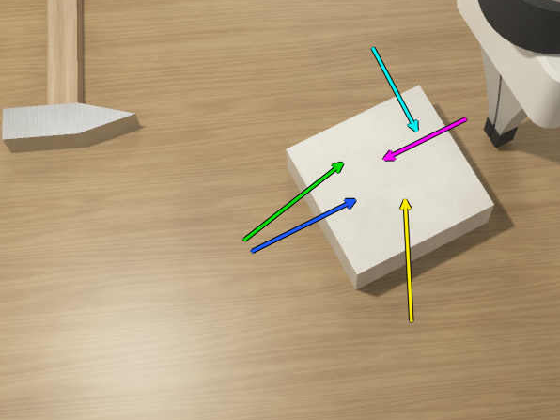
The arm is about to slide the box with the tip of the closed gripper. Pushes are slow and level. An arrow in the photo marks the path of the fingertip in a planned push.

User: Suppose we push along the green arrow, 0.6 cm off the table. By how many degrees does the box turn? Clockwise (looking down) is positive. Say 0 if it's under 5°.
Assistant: 21
